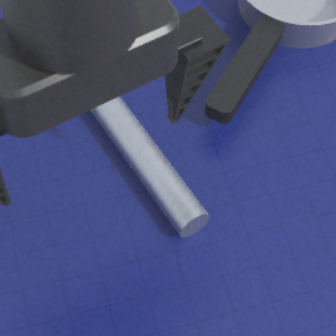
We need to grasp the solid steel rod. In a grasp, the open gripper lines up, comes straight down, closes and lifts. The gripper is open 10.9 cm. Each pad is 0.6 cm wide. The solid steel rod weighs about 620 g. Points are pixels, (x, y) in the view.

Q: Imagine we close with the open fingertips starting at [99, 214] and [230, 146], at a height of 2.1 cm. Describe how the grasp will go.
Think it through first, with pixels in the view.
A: Way in: clear.
The fingers overlap it by 0.3 cm from their tips.
They meet a corner or a slope.
That's too steep for friction to hold.
Answer: It slips out of the fingers as they lift.
